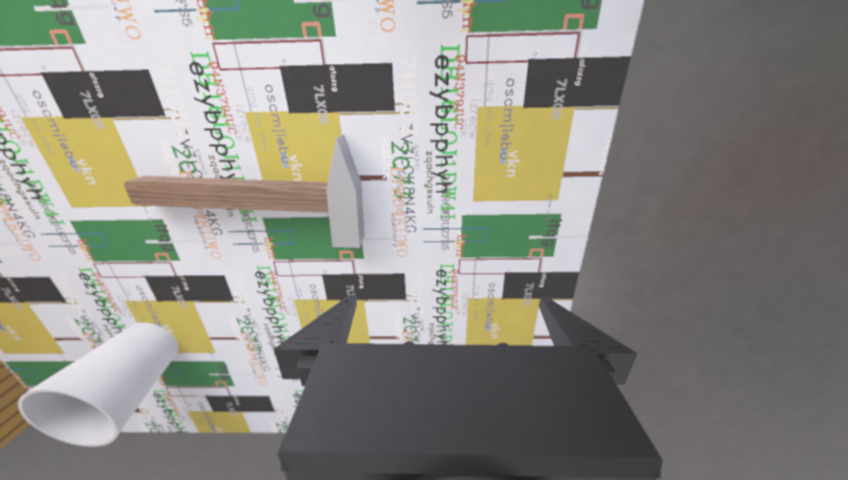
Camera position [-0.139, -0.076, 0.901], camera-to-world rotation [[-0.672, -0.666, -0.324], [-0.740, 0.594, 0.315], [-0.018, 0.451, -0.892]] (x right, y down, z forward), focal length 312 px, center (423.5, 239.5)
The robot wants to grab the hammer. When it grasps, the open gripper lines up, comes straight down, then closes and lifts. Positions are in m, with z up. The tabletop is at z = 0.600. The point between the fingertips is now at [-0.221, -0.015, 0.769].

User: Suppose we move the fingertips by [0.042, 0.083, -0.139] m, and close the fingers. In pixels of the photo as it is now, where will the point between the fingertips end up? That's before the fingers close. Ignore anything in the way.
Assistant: [346, 229]

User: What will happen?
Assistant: The fingers miss it, and close on air.

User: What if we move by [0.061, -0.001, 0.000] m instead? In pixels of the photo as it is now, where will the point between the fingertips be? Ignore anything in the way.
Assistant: [362, 219]

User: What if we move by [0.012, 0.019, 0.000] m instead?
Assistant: [405, 305]
